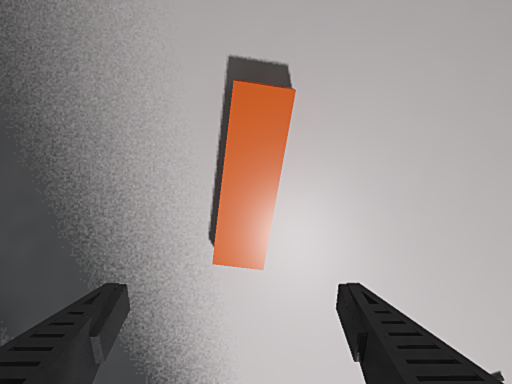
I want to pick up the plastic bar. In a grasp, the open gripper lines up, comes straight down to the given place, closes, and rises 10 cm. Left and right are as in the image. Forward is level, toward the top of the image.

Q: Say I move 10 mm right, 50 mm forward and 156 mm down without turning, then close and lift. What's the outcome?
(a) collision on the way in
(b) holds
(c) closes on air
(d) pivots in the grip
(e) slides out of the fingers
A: b

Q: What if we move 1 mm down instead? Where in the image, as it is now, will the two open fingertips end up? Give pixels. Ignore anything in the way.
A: (130, 293) and (335, 292)

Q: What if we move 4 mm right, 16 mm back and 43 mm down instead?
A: (176, 262) and (318, 262)

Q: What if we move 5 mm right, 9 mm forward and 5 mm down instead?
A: (149, 258) and (353, 258)

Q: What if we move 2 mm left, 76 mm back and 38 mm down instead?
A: (172, 375) and (299, 374)
